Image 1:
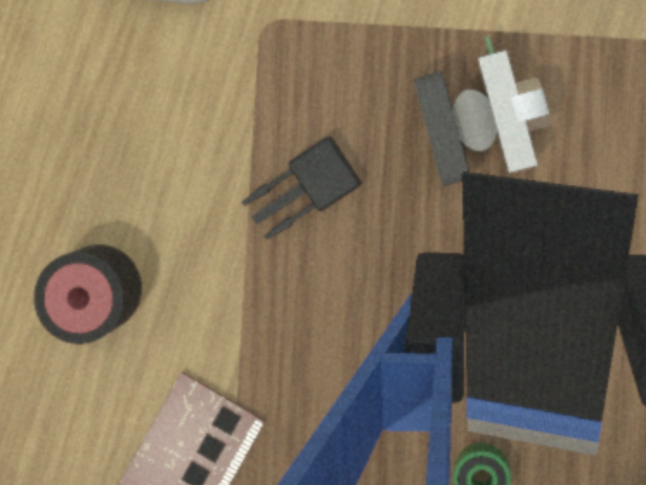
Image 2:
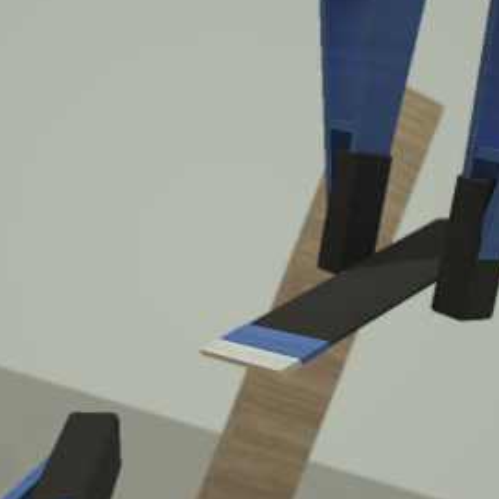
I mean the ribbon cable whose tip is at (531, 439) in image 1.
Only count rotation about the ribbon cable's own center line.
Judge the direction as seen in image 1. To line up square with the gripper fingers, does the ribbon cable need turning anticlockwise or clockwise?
Anticlockwise

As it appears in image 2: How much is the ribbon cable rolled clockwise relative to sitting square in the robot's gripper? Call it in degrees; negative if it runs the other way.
-11

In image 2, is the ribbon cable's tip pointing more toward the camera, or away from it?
Toward
